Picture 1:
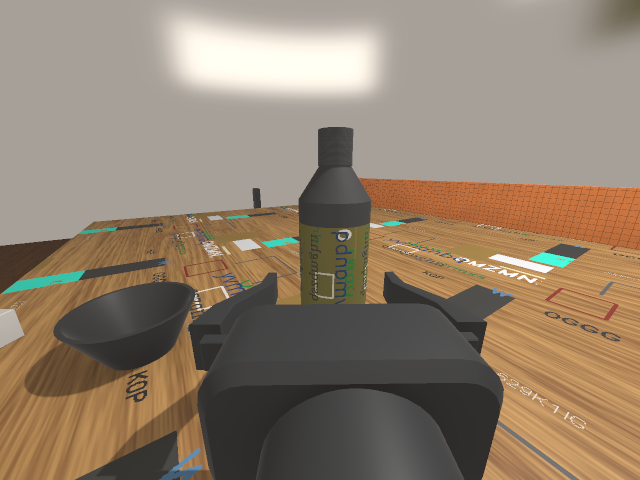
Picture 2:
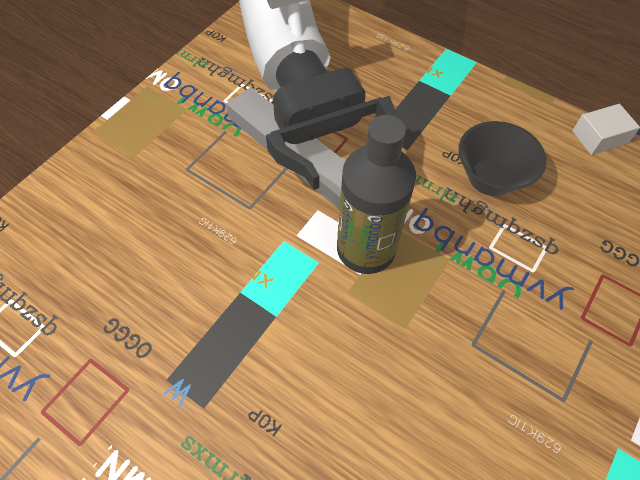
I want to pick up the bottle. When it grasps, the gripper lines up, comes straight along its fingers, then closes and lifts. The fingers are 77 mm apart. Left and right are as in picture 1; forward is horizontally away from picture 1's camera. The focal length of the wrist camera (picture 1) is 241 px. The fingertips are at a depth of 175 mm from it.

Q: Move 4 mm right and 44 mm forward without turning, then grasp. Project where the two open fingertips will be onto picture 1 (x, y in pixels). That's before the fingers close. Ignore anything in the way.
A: (290, 262) and (375, 261)

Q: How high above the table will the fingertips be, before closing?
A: 71 mm

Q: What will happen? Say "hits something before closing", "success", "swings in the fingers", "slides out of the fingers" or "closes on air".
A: success
